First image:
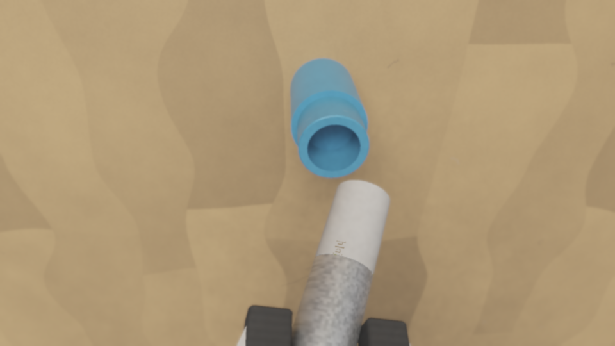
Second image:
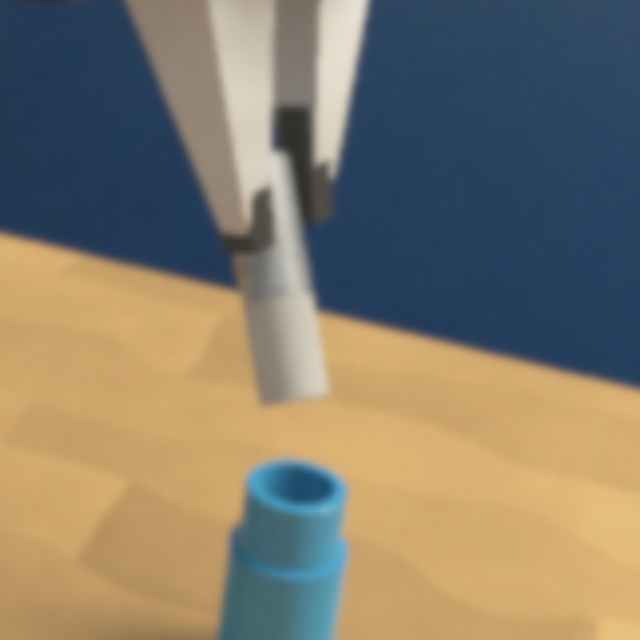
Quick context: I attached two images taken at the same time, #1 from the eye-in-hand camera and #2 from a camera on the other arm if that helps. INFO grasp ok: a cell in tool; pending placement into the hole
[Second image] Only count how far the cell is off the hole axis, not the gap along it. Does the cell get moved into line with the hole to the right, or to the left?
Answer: right
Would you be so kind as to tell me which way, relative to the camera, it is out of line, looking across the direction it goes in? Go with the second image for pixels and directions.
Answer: Toward the camera
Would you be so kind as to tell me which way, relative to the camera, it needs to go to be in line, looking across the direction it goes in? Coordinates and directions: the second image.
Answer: Away from the camera
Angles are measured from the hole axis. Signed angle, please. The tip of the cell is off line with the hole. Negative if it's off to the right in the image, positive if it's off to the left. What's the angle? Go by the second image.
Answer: -18°
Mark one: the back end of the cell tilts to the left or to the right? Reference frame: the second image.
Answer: left
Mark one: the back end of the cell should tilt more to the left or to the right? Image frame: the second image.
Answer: right
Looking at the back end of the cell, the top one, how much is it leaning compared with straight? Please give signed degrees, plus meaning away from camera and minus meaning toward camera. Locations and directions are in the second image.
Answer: +26°
